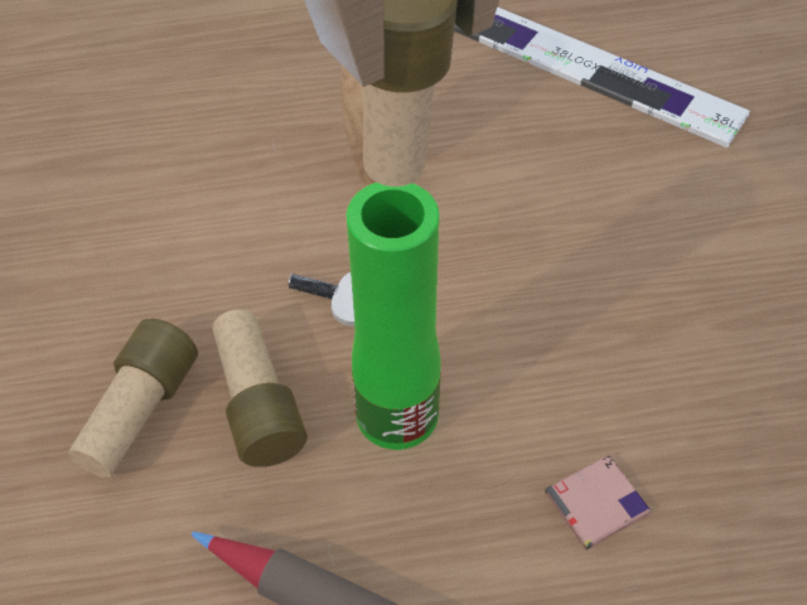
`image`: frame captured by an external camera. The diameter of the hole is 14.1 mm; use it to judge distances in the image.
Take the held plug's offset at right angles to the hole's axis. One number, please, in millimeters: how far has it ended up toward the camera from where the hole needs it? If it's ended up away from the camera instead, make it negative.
-1.8 mm

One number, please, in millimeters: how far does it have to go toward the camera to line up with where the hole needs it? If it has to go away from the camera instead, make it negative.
+1.8 mm

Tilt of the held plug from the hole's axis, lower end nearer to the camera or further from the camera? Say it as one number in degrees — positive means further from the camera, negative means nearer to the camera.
-1

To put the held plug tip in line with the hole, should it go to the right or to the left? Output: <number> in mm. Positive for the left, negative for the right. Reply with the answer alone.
0.5

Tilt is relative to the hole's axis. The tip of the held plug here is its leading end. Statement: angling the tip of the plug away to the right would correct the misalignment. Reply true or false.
true

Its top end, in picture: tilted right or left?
right
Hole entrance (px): (392, 213)
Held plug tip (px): (394, 163)
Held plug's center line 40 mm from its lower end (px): (403, 9)
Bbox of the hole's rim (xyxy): [360, 189, 424, 238]
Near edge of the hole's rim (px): (393, 238)
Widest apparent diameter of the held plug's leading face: 61 px
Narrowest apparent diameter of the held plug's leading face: 44 px
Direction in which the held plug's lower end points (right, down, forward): [-0.04, 0.60, 0.80]
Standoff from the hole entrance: 14.0 mm
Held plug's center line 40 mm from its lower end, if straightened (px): (391, 12)
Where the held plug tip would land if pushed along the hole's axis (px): (395, 207)
